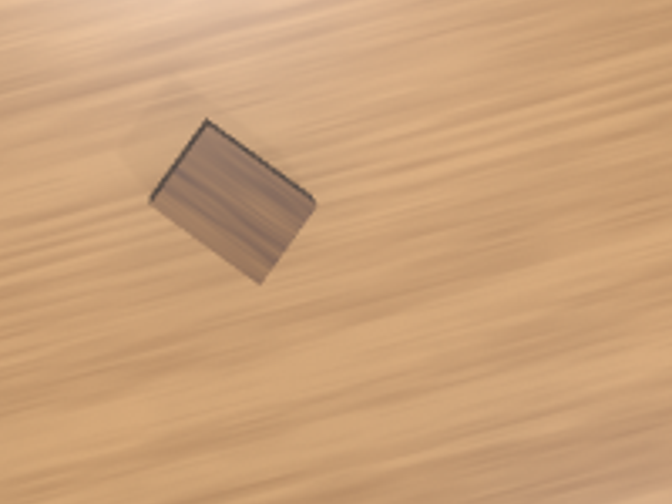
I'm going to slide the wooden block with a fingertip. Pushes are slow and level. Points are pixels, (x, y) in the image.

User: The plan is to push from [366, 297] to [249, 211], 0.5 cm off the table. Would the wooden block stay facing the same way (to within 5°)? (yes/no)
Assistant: yes
